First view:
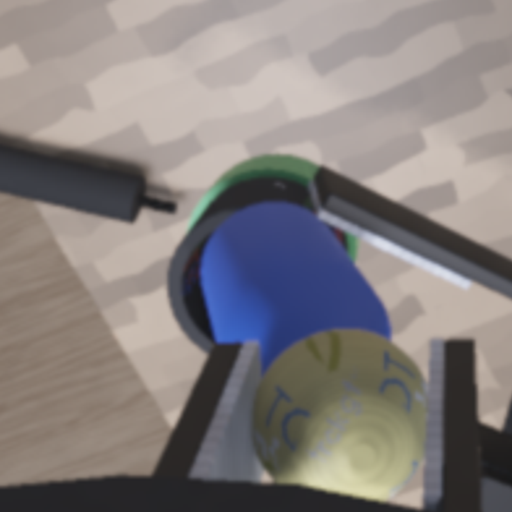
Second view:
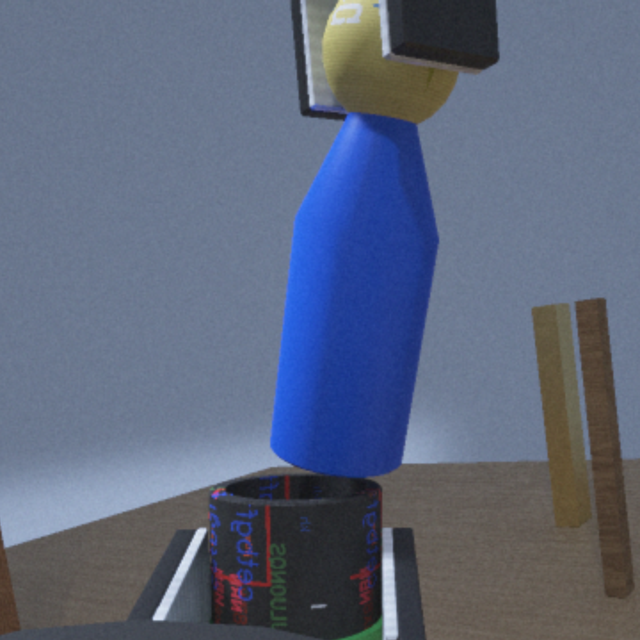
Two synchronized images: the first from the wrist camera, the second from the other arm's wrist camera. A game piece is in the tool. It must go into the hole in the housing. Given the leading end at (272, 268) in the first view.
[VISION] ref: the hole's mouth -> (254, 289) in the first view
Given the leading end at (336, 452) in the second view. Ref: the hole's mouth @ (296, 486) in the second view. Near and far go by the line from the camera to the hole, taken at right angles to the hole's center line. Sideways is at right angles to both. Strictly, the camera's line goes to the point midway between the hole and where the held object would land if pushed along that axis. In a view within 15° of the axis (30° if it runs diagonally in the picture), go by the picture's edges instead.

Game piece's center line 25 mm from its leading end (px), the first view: (293, 312)
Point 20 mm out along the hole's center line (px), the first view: (236, 329)
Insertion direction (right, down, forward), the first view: [-0.09, -0.26, 0.96]
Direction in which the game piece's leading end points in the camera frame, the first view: [-0.34, -0.23, 0.91]
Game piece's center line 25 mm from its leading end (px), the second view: (355, 317)
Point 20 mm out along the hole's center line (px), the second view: (295, 377)
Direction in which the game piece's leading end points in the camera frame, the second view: [-0.15, 0.94, 0.29]
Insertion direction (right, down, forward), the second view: [0.00, 1.00, 0.10]
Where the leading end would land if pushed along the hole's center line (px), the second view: (336, 486)
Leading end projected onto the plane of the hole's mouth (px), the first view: (277, 257)

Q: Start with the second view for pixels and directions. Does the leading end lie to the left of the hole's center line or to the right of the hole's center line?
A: Right

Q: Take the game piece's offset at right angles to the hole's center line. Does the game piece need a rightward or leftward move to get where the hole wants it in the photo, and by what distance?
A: Leftward, 7.3 mm

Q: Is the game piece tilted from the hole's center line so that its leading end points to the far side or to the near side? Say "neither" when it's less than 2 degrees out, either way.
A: Far side

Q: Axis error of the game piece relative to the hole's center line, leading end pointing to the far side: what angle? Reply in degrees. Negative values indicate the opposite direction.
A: 12
